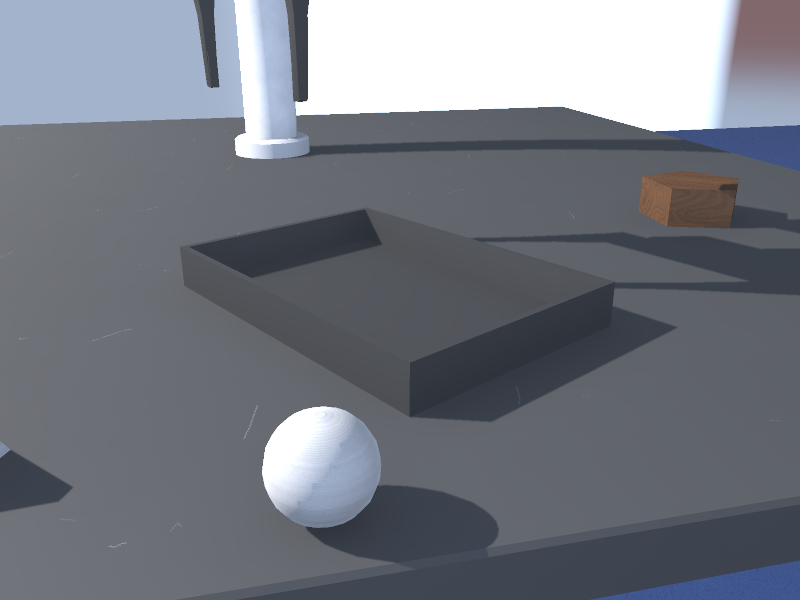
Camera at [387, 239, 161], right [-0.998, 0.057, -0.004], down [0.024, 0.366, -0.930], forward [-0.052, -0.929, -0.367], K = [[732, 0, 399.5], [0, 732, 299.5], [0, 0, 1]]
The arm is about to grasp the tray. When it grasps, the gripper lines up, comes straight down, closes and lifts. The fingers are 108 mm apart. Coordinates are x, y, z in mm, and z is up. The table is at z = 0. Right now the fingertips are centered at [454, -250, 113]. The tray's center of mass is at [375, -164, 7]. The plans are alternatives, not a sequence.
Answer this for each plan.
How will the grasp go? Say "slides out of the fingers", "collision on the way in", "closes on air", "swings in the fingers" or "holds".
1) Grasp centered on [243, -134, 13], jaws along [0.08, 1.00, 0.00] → closes on air
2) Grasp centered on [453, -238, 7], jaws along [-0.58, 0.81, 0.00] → holds
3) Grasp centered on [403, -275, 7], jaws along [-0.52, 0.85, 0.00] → holds
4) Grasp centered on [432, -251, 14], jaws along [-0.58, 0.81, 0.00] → holds
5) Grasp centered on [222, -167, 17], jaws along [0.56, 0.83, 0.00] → collision on the way in
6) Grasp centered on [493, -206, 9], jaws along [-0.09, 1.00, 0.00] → slides out of the fingers
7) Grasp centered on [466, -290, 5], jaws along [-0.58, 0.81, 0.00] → holds
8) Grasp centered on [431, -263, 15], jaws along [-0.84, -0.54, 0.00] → collision on the way in
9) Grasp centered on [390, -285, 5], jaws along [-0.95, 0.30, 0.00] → slides out of the fingers
